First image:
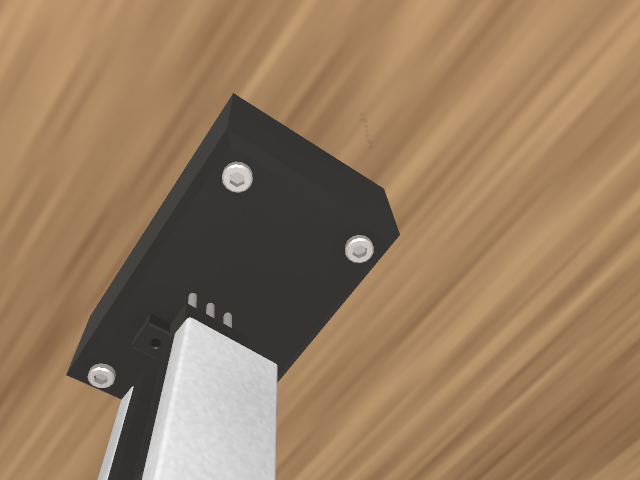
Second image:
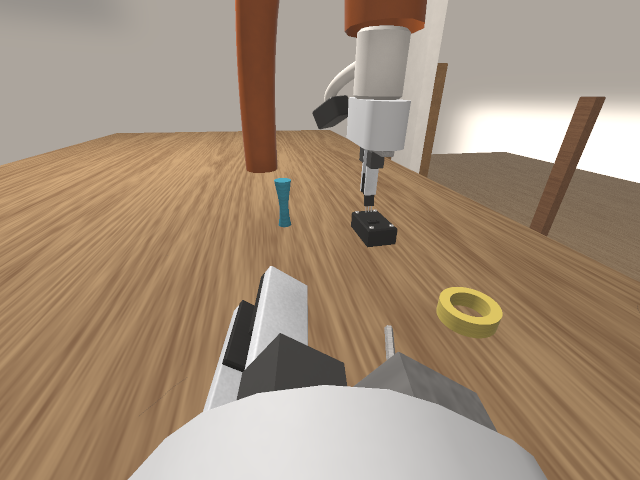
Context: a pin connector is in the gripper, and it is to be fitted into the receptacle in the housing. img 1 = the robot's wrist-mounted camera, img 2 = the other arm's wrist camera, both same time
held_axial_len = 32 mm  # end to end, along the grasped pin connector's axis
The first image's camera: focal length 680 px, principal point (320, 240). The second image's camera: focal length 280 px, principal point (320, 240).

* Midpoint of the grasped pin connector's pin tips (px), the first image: (210, 306)
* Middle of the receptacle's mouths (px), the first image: (172, 351)
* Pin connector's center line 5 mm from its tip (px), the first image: (210, 320)
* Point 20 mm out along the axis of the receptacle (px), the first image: (156, 429)
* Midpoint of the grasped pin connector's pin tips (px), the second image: (368, 212)
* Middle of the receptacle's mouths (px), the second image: (373, 220)
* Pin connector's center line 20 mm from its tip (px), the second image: (369, 196)
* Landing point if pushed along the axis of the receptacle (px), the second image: (368, 215)
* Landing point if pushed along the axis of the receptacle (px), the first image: (212, 290)

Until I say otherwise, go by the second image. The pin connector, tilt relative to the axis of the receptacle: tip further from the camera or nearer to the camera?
Nearer

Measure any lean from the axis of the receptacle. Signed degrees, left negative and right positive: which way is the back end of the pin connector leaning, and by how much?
-3°

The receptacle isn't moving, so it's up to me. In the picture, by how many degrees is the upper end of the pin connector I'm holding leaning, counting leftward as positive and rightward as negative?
3°

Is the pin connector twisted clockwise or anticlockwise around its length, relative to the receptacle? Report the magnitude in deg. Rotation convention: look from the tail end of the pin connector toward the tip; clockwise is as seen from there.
Clockwise, 2°

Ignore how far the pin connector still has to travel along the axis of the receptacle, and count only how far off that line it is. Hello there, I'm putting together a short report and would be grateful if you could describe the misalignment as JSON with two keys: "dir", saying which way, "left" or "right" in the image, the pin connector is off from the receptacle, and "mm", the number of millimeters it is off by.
{"dir": "left", "mm": 7.0}

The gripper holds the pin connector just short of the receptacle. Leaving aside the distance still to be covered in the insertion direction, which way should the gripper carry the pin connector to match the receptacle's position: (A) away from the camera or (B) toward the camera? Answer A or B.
B

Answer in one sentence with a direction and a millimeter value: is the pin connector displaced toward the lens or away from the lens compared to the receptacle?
It is displaced 13.9 mm away from the lens.
